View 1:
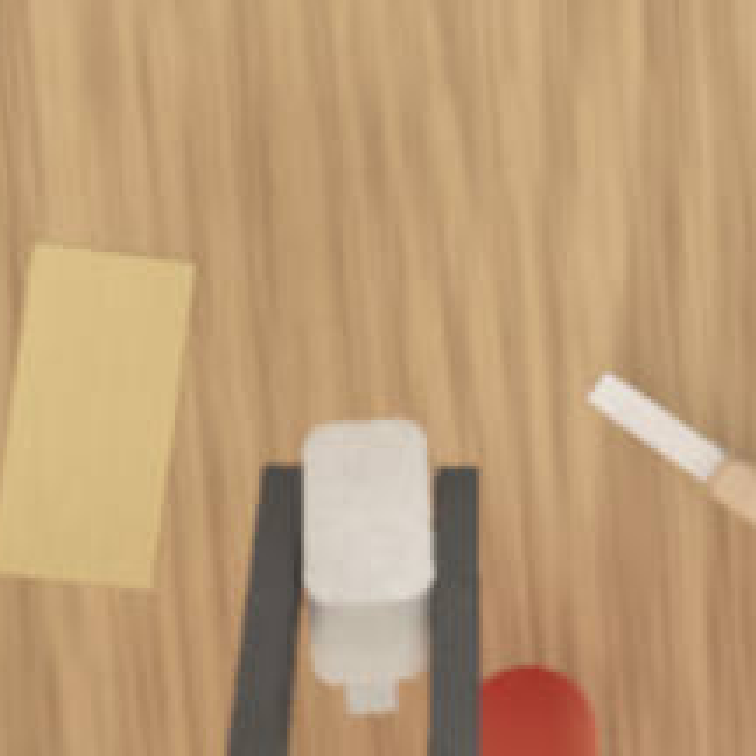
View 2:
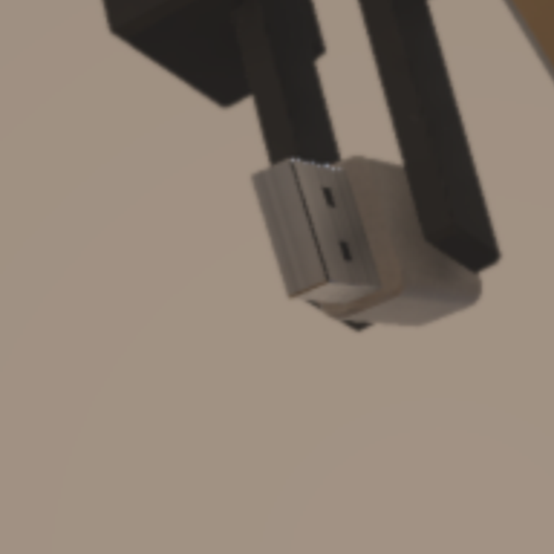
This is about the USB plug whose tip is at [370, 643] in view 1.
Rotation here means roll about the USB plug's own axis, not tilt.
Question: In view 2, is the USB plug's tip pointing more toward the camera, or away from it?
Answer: Toward
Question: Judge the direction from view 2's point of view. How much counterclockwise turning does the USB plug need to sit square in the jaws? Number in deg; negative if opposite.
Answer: 5
